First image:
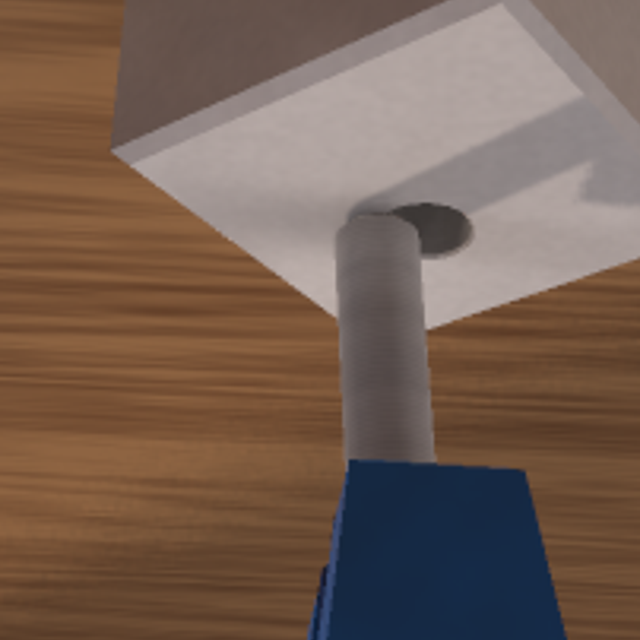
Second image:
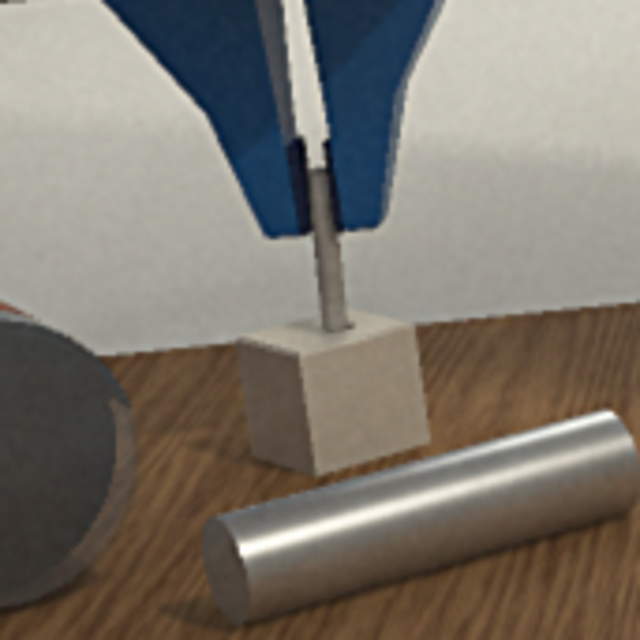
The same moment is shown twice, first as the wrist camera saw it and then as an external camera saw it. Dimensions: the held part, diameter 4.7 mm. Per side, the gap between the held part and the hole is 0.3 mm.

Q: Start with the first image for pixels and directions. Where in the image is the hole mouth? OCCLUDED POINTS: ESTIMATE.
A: (424, 232)
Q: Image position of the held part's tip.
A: (375, 230)
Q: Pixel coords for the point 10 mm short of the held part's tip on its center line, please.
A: (385, 390)
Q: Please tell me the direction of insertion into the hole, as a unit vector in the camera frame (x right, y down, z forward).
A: [0.00, -0.87, 0.48]
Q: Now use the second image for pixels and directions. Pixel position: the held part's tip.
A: (335, 330)
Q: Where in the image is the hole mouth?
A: (340, 327)
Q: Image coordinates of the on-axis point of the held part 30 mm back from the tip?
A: (319, 170)
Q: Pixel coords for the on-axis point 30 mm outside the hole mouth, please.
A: (317, 171)
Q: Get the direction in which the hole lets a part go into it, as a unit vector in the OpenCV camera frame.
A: [0.11, 0.97, 0.21]
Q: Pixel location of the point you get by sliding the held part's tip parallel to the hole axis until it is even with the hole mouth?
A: (335, 331)
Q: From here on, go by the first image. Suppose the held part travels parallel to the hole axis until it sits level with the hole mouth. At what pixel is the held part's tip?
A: (375, 226)
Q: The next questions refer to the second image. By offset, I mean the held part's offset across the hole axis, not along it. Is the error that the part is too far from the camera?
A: No
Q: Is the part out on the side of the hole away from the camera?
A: No
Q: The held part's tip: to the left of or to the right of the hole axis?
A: Left
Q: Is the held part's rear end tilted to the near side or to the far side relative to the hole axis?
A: Far side
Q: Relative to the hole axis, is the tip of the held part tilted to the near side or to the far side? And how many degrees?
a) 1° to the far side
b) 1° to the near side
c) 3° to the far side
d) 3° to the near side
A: d
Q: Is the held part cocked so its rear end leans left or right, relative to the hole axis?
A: Right
